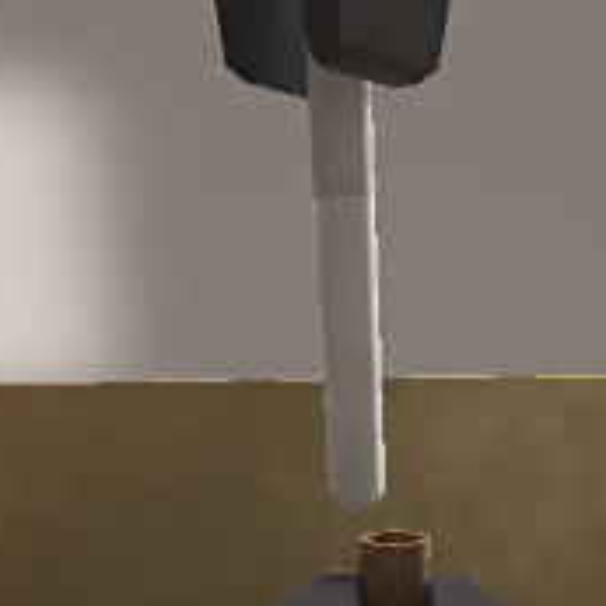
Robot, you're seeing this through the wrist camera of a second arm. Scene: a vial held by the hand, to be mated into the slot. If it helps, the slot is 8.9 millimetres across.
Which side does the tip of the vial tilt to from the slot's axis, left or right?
Right
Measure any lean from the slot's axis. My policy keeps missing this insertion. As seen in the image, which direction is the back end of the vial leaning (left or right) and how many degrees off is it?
Left, 2 degrees
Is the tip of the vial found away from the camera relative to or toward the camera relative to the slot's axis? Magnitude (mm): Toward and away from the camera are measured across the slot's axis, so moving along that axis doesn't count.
Unclear from this view: probably between 7 mm toward and 5 mm away. A closer look or another angle would help.
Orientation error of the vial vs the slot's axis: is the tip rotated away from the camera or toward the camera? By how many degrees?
Away, 2°
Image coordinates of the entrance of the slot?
(394, 538)
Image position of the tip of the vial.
(357, 510)
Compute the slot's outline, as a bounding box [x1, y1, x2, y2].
[365, 532, 422, 543]
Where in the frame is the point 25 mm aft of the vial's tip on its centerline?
(350, 340)
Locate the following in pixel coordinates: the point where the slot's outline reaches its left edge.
(365, 538)
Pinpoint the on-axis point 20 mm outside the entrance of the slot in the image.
(393, 408)
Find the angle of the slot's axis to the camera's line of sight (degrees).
79°
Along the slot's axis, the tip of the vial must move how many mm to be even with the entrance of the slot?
5 mm
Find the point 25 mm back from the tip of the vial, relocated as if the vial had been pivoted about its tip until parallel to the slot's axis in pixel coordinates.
(355, 340)
